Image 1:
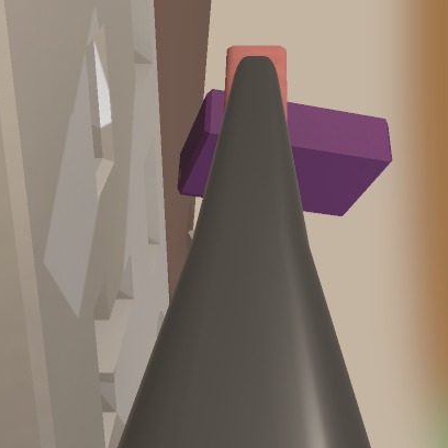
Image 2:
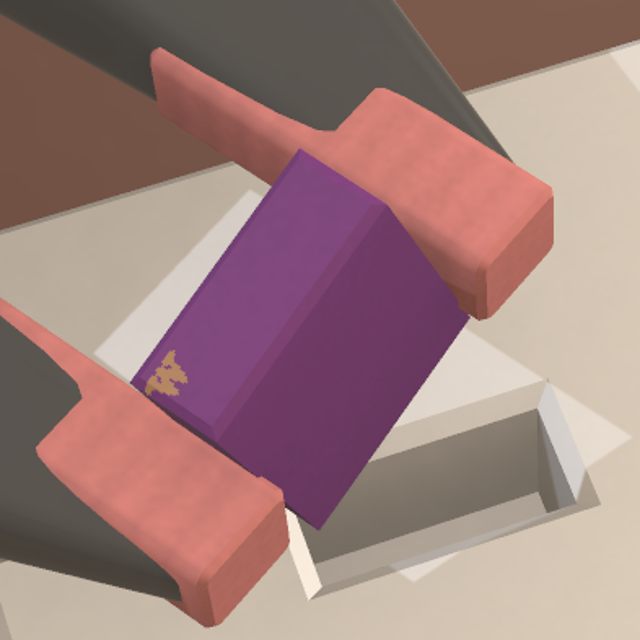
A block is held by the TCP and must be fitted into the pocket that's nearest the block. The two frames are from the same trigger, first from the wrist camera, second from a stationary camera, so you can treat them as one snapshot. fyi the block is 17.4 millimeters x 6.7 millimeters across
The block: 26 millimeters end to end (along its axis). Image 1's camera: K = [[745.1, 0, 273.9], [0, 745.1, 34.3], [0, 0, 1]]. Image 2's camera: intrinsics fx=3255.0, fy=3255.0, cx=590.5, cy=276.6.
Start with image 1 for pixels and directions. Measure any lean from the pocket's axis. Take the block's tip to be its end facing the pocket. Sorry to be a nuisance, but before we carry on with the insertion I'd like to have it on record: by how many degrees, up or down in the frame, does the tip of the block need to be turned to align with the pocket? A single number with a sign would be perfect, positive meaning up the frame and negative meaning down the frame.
-9°
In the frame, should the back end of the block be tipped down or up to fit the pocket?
up
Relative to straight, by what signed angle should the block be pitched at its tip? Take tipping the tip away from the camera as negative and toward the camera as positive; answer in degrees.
-15°
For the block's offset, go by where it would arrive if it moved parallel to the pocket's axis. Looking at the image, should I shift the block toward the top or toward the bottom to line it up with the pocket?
Shift it toward the top of the image.
